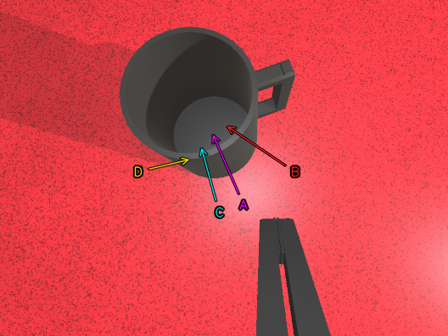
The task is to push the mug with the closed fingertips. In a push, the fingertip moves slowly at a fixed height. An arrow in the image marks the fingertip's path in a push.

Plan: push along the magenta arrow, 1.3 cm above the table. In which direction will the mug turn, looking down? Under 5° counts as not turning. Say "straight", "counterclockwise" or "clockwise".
clockwise
